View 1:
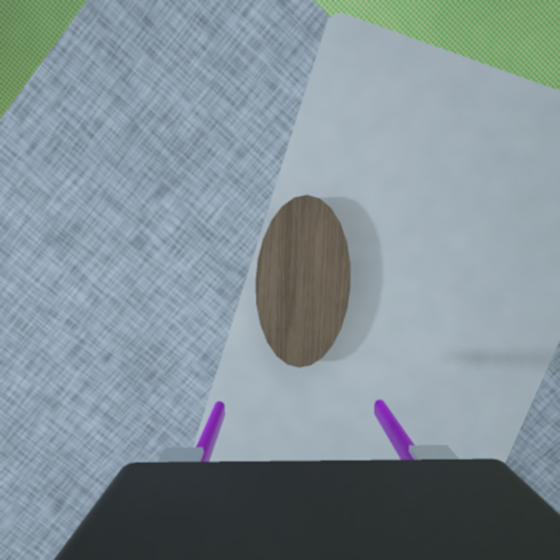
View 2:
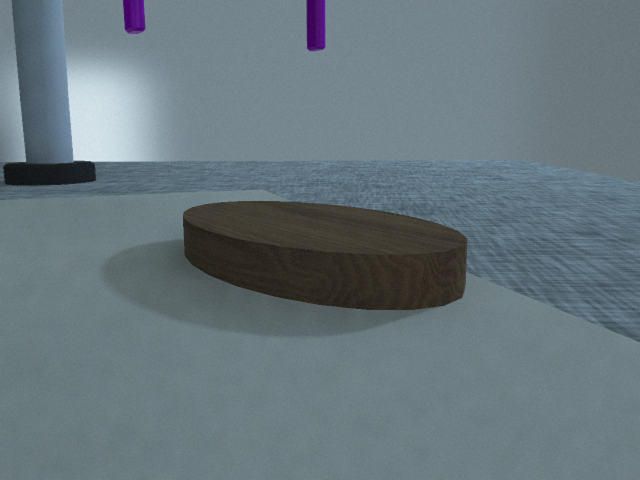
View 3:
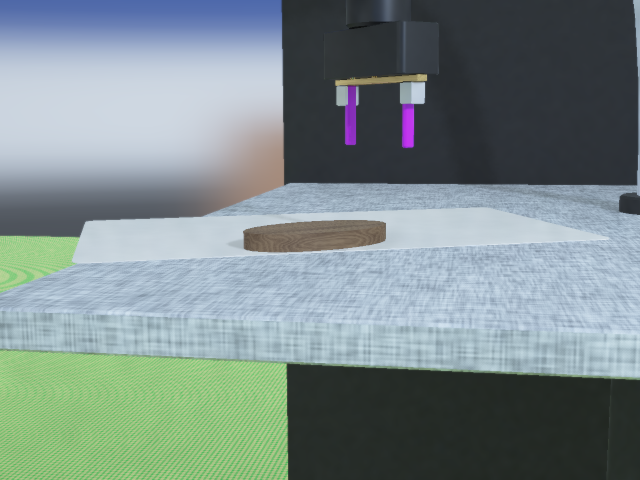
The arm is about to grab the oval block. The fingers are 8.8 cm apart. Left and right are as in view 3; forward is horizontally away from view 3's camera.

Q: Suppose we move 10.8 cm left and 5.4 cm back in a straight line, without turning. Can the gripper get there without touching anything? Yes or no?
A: Yes
